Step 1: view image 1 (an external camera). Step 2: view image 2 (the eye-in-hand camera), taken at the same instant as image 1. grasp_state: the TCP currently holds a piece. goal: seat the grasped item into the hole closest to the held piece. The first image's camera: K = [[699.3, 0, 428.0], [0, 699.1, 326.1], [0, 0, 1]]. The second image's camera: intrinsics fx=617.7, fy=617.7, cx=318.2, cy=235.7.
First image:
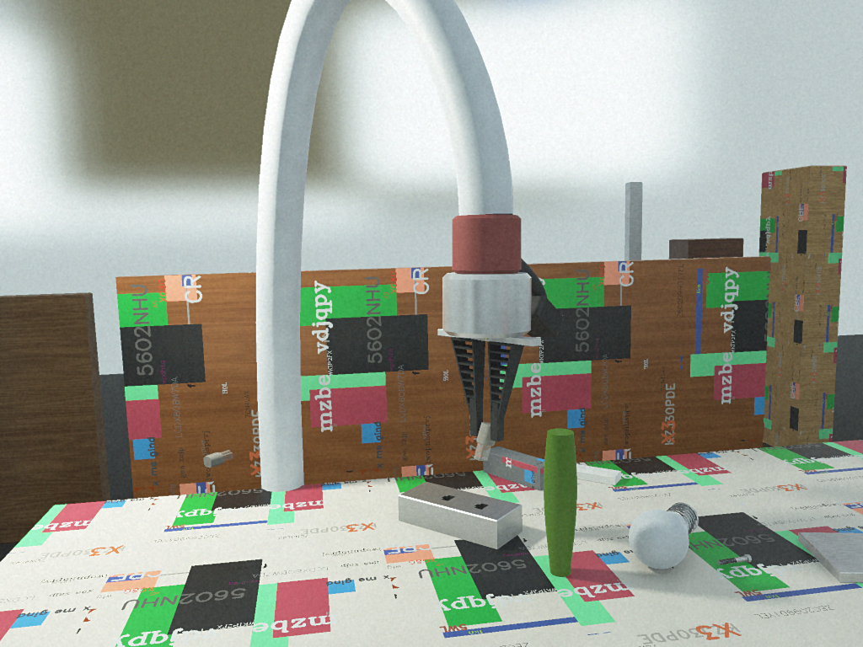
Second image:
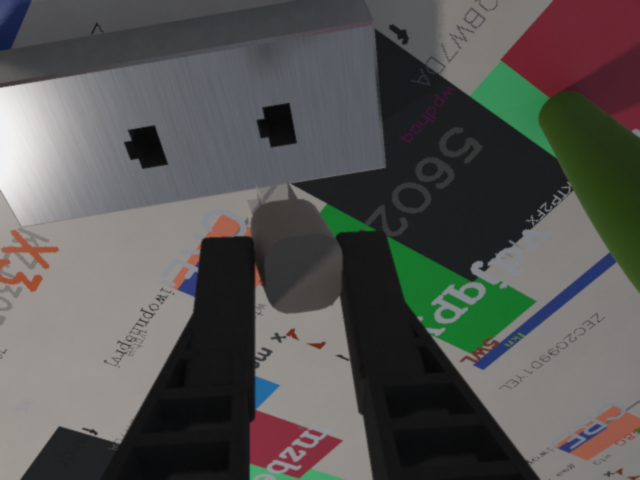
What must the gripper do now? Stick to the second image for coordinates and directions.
Tilt the piece's back end 8 degrees left and 15 degrees farther from the camera, pivoting on its tip. Roll it 9 degrees counterclockwise, as seen from its back end. Shift the piece 2.8 mm right and 2.7 mm farther from the camera. Then push it straight in.
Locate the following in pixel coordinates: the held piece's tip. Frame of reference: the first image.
(480, 459)
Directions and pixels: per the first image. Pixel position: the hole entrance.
(481, 506)
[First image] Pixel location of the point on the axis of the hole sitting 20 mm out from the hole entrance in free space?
(481, 484)
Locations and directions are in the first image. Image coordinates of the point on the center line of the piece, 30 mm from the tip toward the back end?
(489, 427)
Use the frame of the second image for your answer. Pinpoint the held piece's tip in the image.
(273, 207)
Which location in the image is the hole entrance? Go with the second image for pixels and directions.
(279, 125)
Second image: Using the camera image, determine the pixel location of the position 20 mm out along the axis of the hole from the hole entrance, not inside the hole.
(282, 164)
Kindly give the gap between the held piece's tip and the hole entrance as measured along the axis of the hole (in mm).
41.6 mm
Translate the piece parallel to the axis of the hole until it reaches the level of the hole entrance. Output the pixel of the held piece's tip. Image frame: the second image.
(269, 117)
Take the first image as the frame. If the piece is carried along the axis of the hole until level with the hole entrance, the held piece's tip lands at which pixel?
(481, 504)
